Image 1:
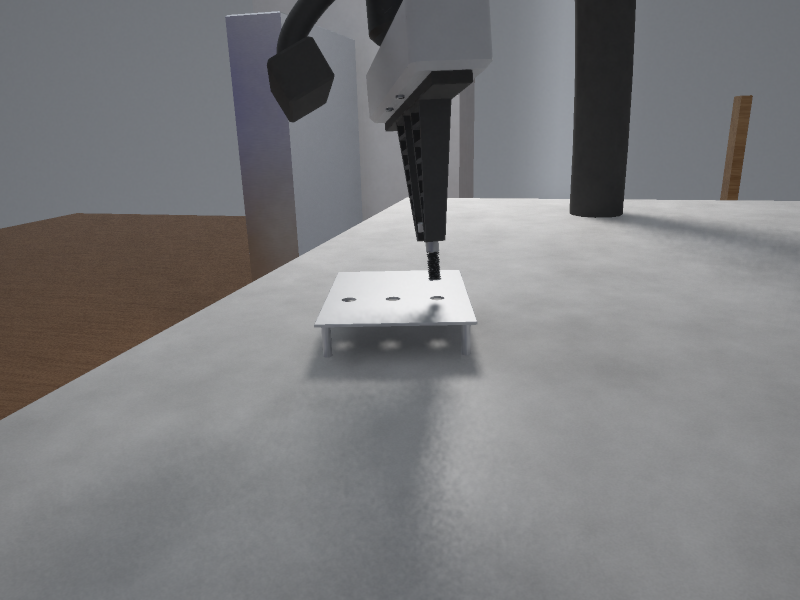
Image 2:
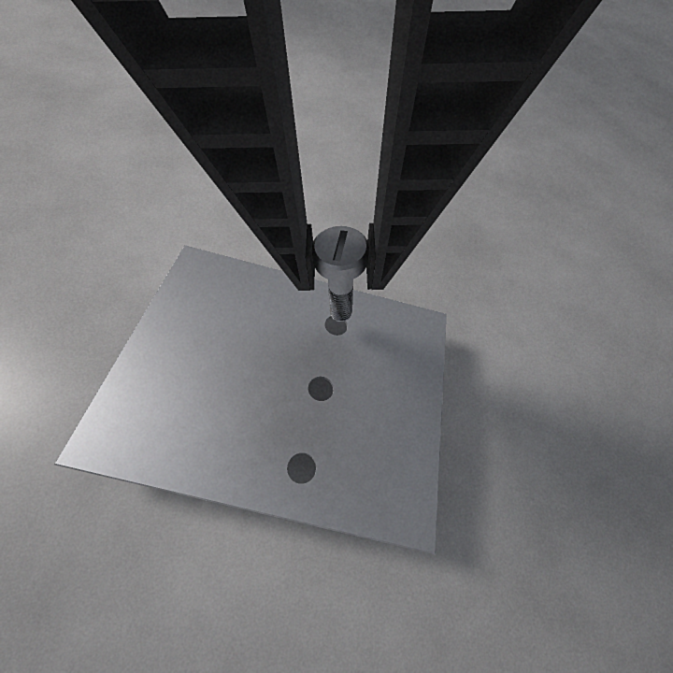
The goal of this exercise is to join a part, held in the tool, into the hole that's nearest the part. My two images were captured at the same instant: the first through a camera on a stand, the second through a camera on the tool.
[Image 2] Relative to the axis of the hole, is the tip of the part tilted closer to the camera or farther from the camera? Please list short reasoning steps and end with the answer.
Tip at (341, 312)
30 mm back along its center line: (340, 256)
If it were straight, that would be at (358, 254)
The difference has a component of 5.8 px closer to the camera
At about 2.73 px/mm, that's 5.8 / 2.73 = 2.1 mm
Its top leans asin(2.1 / 30) = 4° that way, so its tip points farther from the camera
Final answer: Farther
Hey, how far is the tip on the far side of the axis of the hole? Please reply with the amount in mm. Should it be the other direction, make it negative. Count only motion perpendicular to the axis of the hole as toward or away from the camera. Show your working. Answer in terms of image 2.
Image 2: tip at (341, 312), hole at (336, 325)
Image 1: tip at (434, 279), hole at (437, 298)
Let g be the gap along the axis, d the offset away from image 2's camera, and s the offset to the right in image 2
s ≈ 0.3 mm
In image 2 it looks 4.8 mm out along the axis: 0.52 g + 0.85 d = 4.8
In image 1 it looks 10.7 mm out along the axis: 0.96 g - 0.29 s = 10.7
Solving: g = 11.2 mm, d = -1.2 mm
Final answer: -1.2
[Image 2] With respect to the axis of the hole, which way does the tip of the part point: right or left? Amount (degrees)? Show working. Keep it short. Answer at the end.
Tip at (341, 312)
30 mm back along its center line: (340, 256)
If it were straight, that would be at (358, 254)
The difference has a component of 17.0 px left
At about 3.64 px/mm, that's 17.0 / 3.64 = 4.7 mm
Its top leans asin(4.7 / 30) = 9° that way, so its tip points right
Final answer: Right, 9 degrees
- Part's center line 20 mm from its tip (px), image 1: (432, 246)
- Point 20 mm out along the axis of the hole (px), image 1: (437, 265)
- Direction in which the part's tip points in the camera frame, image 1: [0.08, 0.99, 0.14]
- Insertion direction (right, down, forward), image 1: [0.02, 0.96, 0.29]
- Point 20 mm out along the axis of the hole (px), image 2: (345, 295)
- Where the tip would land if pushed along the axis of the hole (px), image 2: (336, 328)
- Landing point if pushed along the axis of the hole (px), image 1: (435, 298)
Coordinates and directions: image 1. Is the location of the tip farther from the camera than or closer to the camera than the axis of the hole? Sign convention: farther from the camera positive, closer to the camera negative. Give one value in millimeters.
-0.3
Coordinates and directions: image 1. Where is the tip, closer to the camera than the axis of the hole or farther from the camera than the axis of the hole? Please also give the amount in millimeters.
Closer, 0.3 mm
